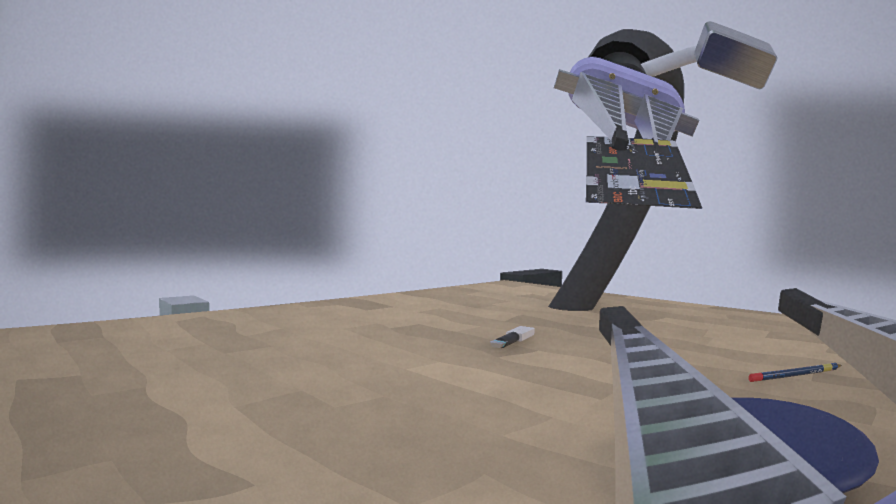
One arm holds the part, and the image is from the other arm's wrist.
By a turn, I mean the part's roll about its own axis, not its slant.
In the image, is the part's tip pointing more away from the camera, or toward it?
Toward
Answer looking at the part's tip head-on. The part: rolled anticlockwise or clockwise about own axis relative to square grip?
Anticlockwise
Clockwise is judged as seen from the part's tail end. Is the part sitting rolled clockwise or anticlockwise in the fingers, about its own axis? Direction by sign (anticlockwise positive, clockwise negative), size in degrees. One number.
-17
